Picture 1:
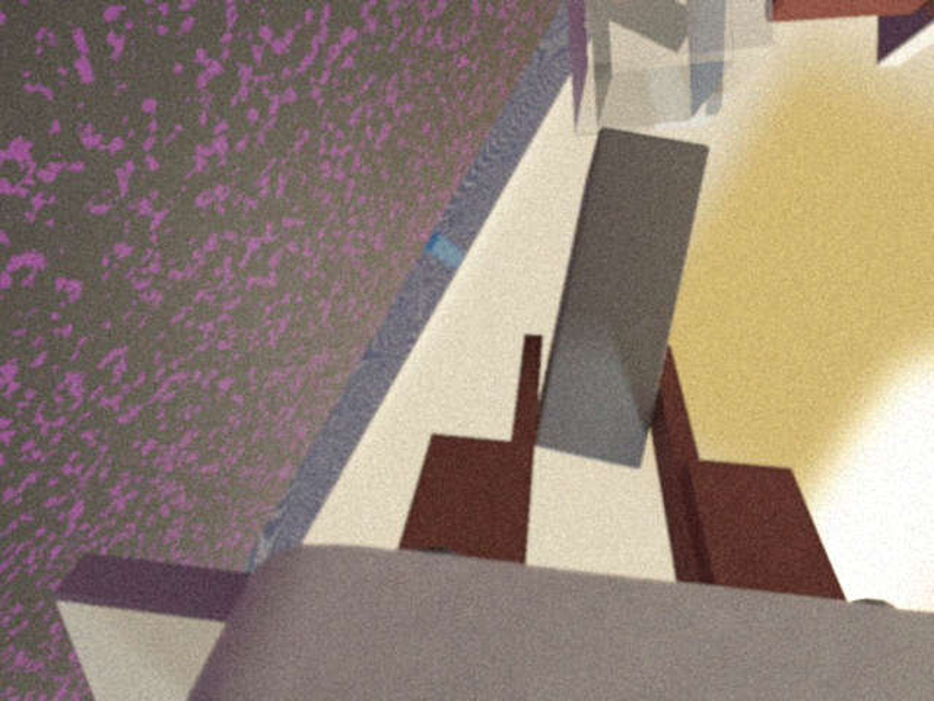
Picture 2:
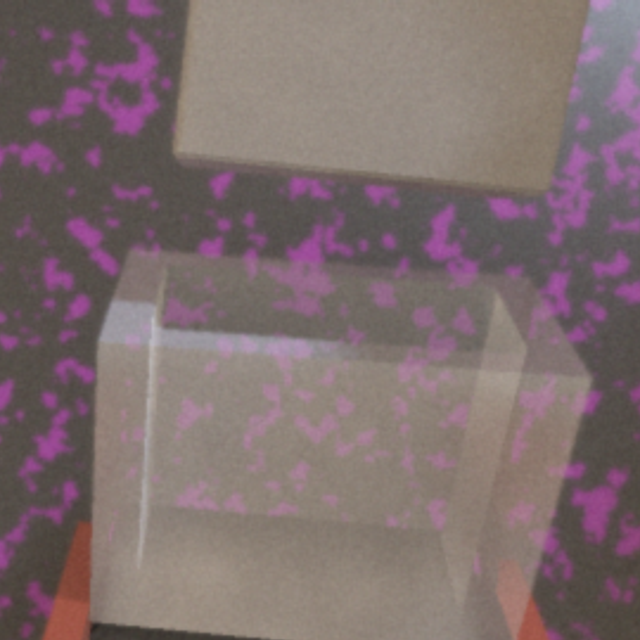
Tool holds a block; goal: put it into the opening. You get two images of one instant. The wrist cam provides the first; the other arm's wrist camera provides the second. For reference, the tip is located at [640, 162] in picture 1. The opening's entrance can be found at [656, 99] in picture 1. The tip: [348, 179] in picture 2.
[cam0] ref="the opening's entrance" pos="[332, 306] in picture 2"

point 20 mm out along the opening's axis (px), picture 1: [662, 211]
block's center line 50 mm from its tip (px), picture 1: [583, 431]
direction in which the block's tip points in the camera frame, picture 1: [0.20, -0.98, -0.02]
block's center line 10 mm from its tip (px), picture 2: [367, 63]
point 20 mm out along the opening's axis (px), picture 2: [365, 81]
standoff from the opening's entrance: 1.10 cm
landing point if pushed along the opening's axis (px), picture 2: [331, 294]
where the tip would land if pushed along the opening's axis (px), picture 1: [637, 101]
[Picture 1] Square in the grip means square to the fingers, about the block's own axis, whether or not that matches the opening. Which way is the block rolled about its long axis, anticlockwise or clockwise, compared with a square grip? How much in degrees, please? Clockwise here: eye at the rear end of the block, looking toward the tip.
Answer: clockwise, 0.1 degrees
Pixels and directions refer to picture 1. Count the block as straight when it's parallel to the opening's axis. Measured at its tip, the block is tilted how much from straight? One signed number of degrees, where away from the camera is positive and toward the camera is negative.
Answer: +5.1°
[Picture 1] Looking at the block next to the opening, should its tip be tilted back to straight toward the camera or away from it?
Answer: Its tip should be tilted back toward the camera.
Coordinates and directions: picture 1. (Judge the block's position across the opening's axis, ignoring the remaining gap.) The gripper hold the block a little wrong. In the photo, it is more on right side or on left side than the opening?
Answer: Left side
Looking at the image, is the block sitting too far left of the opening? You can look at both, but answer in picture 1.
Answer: Yes
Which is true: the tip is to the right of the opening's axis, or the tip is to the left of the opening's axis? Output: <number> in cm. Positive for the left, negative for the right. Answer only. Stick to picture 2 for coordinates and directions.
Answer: 0.03
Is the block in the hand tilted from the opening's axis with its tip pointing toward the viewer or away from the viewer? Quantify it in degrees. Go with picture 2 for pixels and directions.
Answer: toward, 15.5 degrees
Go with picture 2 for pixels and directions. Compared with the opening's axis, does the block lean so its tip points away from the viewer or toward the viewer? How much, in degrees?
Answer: toward, 15.5 degrees
